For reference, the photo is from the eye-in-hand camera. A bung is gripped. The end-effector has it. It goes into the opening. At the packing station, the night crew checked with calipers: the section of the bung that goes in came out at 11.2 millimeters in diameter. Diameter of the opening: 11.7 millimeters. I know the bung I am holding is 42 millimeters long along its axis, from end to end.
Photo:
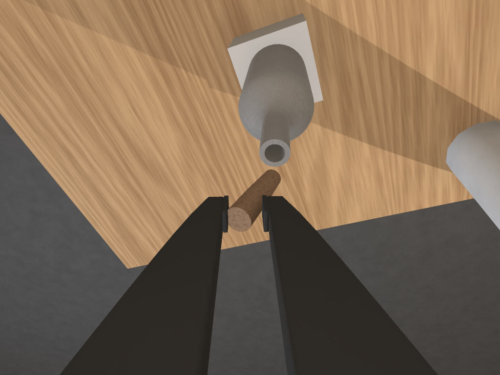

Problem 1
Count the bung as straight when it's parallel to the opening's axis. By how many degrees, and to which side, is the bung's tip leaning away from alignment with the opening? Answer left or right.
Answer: 19 degrees, right
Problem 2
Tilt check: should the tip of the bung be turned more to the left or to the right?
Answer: left
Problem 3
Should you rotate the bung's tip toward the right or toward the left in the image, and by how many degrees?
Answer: Toward the left, 19°
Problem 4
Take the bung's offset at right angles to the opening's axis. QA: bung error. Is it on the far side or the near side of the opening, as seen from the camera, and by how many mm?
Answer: Far side, 2 mm
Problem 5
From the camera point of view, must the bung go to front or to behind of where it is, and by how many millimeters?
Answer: To front, 2 mm
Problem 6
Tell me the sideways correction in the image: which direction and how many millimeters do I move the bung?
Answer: Right, 1 mm
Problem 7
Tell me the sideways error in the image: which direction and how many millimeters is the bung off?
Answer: Left, 1 mm
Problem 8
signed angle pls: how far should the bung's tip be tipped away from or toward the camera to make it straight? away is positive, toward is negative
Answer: -6°
